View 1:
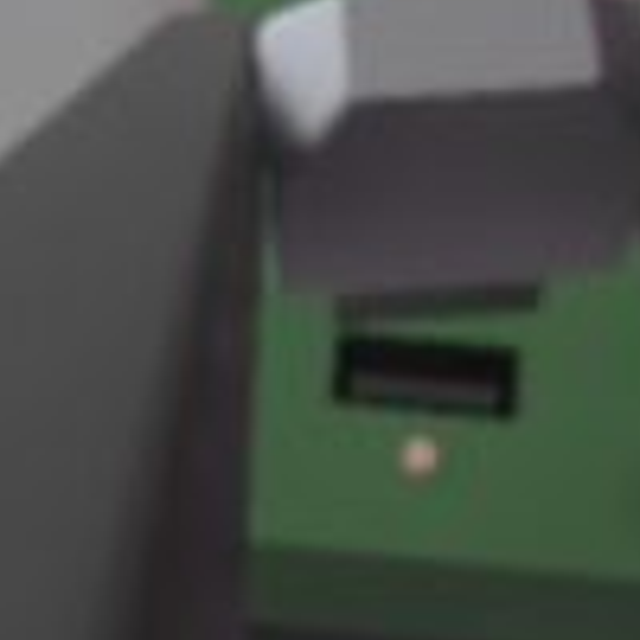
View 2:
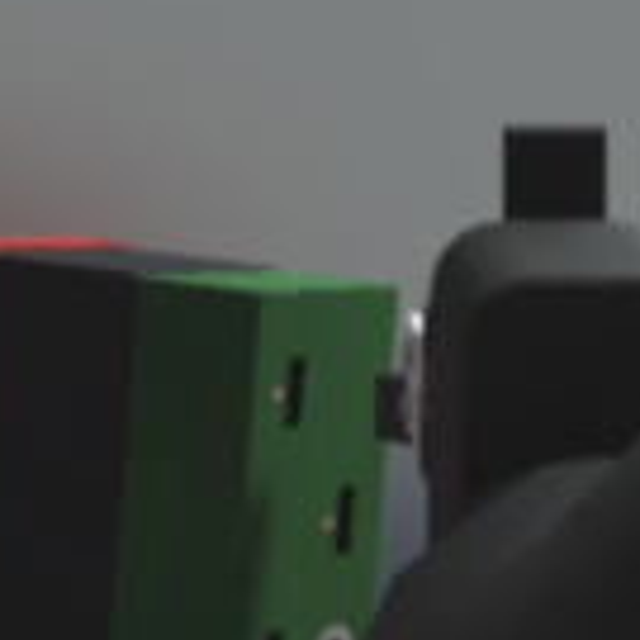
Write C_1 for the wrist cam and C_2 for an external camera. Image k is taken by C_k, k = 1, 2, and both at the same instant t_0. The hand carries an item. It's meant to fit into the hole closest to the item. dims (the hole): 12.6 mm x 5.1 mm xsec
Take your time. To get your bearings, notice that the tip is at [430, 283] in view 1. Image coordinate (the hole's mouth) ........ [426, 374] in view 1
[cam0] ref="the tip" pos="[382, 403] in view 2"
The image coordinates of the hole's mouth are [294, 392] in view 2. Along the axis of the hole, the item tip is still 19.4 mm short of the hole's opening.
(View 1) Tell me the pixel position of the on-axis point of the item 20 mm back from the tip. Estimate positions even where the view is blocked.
[450, 149]
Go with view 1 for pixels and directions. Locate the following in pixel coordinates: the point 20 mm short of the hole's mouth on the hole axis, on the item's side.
[436, 269]
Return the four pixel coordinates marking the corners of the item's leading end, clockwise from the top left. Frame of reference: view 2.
[374, 373], [389, 367], [390, 433], [374, 439]
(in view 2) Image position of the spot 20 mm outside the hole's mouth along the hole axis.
[387, 405]
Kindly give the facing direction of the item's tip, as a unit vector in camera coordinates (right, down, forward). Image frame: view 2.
[-0.89, -0.09, 0.45]
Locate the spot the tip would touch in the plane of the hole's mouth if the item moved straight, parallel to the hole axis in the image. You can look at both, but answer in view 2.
[292, 390]
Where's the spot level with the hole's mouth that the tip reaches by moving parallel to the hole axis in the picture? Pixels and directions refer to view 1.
[421, 383]
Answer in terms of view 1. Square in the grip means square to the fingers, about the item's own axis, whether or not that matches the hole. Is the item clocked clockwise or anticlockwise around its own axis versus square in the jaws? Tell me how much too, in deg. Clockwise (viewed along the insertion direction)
4° anticlockwise
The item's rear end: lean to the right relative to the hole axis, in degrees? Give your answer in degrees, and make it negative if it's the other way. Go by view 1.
1
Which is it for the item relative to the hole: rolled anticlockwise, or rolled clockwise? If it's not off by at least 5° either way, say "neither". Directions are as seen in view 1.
anticlockwise
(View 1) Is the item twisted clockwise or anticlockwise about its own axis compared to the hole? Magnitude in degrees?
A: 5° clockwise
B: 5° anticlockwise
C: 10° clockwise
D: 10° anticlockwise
D
